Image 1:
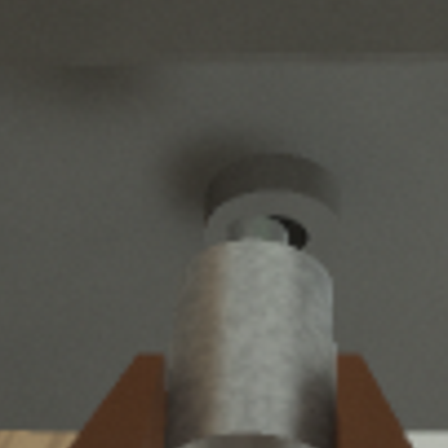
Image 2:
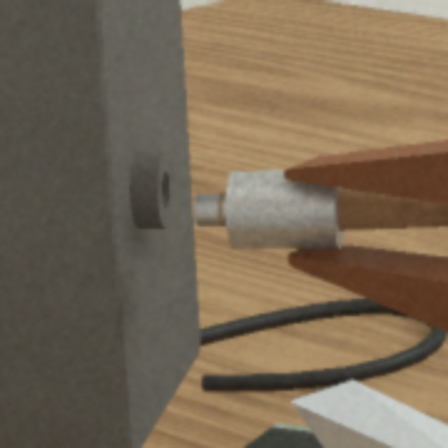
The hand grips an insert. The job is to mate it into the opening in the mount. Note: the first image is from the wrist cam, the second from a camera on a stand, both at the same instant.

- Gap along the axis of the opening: 10.6 mm
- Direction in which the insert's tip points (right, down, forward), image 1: [-0.01, -0.67, 0.74]
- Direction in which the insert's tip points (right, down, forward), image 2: [-0.98, -0.03, 0.18]
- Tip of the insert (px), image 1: (255, 235)

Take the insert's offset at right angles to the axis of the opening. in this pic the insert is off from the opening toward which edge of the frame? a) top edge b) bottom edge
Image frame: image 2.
b

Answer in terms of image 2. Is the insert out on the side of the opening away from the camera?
No

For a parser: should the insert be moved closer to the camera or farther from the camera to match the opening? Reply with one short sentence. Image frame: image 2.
It should be moved farther from the camera.
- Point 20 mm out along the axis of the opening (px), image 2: (243, 189)
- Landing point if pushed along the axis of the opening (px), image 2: (155, 210)
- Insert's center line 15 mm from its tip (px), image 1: (253, 329)
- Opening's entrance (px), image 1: (274, 237)
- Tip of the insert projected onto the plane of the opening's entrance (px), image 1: (257, 175)
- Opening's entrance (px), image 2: (165, 189)

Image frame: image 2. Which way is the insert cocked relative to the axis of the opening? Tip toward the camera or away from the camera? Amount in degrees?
0°
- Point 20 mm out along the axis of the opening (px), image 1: (272, 353)
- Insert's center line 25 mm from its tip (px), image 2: (297, 210)
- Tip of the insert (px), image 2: (197, 210)

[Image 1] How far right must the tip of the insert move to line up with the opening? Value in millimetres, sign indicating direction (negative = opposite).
2.4

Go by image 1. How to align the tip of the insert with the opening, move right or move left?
Right
